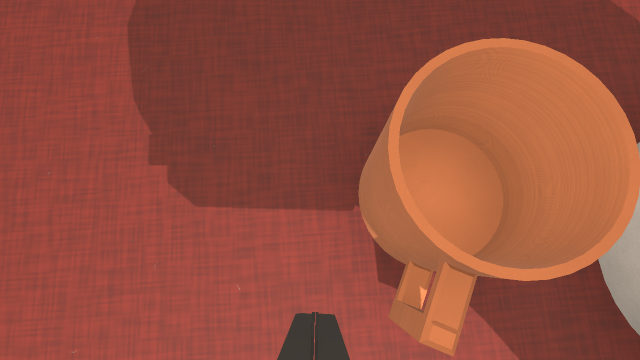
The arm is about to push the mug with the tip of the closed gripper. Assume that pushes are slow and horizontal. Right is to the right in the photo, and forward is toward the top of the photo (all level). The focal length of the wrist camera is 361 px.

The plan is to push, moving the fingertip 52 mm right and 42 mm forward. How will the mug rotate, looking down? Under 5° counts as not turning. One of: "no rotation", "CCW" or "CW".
no rotation

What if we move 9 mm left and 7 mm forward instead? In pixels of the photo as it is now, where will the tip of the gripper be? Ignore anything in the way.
(289, 300)
